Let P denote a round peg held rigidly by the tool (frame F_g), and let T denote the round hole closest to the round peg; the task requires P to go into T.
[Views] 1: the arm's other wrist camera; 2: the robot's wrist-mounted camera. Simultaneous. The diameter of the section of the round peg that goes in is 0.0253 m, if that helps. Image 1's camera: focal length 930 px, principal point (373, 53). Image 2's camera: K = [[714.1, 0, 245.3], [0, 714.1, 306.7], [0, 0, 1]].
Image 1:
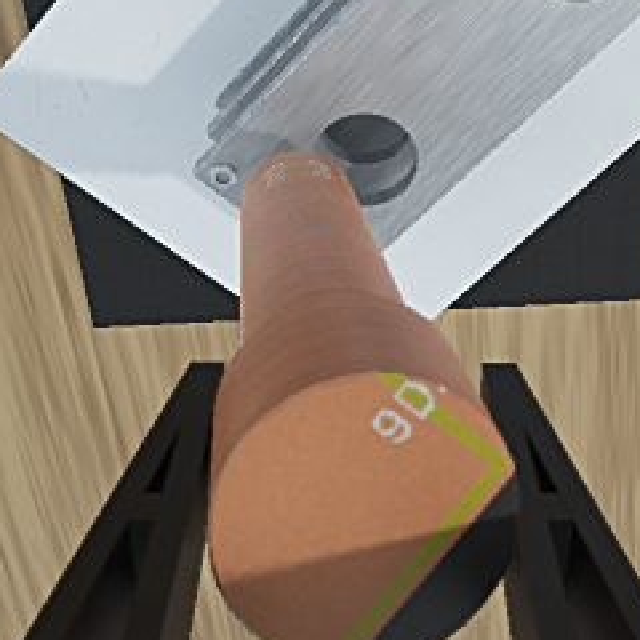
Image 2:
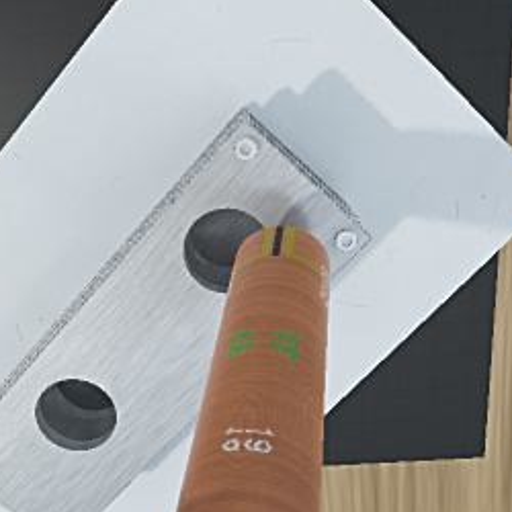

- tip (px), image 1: (298, 206)
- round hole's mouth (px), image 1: (364, 160)
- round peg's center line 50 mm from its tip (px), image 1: (315, 287)
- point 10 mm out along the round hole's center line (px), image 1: (364, 182)
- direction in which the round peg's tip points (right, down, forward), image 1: [-0.14, -0.11, 0.98]
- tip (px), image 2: (282, 267)
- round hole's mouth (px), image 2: (227, 251)
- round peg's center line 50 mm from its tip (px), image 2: (264, 399)
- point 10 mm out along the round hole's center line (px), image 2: (226, 261)
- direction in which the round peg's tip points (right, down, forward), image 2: [0.12, -0.60, 0.79]
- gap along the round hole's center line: 18.4 mm
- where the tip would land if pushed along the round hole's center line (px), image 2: (278, 248)
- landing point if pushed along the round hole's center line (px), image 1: (302, 164)
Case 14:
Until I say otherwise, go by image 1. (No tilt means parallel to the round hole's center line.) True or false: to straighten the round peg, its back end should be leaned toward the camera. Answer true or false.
false
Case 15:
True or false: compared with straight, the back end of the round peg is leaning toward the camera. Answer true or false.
true
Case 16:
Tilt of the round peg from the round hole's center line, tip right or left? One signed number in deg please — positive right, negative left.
-6
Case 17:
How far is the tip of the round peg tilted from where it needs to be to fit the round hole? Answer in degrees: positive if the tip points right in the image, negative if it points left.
-6°
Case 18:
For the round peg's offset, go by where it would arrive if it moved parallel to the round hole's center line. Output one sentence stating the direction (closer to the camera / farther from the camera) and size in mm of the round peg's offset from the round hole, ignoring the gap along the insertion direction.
The round peg is 2.0 mm farther from the camera.
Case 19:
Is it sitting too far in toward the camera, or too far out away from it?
Too far out away from it
